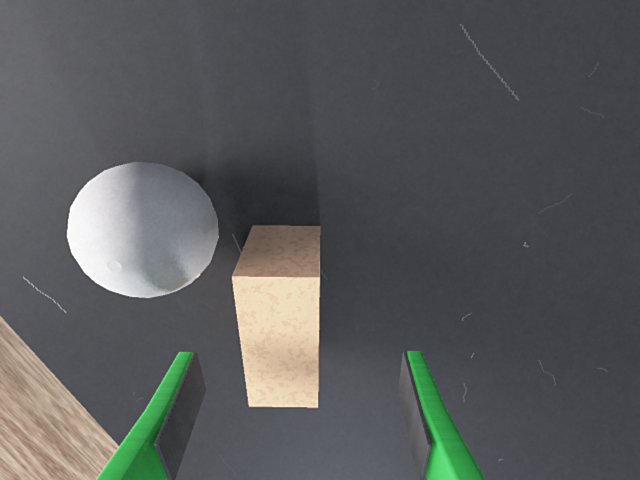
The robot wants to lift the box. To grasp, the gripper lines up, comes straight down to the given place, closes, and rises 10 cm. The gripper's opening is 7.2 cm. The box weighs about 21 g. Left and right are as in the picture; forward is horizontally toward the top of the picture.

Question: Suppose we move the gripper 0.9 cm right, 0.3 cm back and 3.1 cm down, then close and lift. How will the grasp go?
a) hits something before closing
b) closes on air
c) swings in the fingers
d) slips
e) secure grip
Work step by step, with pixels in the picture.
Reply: Open fingertips: (244, 319) and (405, 318)
Their height above the table: 2.0 cm
Way in: clear.
The fingers overlap it by 2.1 cm from their tips.
Width at the pads: 2.9 cm
Once gripped, the pads press on it head-on.
Weight: about 21 g
Center of mass: (285, 315), 0.3 cm horizontally from the middle of where it's gripped
The pads can hold that.
Answer: e

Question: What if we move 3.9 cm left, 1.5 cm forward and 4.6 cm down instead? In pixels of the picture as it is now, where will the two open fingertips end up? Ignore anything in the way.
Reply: (144, 267) and (300, 266)

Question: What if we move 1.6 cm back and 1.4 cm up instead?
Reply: (197, 434) and (402, 434)
